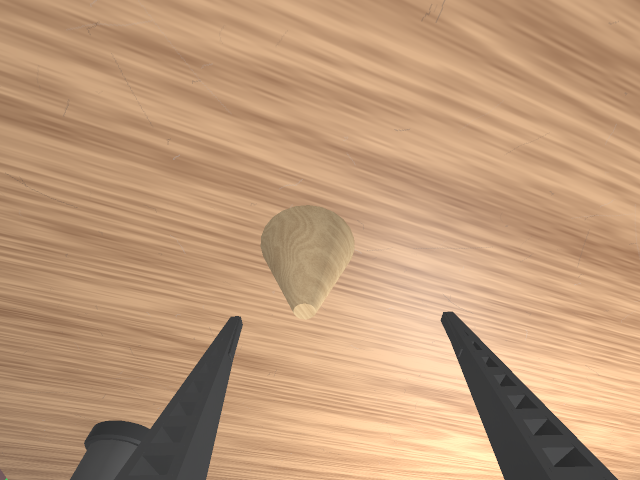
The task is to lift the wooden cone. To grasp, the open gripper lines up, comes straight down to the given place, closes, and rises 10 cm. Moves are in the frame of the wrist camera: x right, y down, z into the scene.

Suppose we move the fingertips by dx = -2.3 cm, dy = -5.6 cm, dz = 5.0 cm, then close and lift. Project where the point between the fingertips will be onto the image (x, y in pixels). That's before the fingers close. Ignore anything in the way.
(303, 217)

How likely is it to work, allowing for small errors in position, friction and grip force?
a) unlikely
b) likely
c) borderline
a

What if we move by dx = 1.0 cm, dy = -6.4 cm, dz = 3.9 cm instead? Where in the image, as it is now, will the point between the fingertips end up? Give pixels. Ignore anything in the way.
(352, 204)

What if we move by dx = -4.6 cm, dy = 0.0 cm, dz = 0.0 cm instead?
(253, 318)
